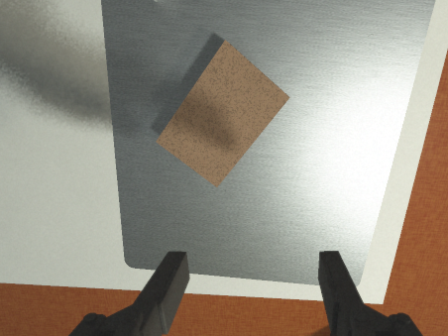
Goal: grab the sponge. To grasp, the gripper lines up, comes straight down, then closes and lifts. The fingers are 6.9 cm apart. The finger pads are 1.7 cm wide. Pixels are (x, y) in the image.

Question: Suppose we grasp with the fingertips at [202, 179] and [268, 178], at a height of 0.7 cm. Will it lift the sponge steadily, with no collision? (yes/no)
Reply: no
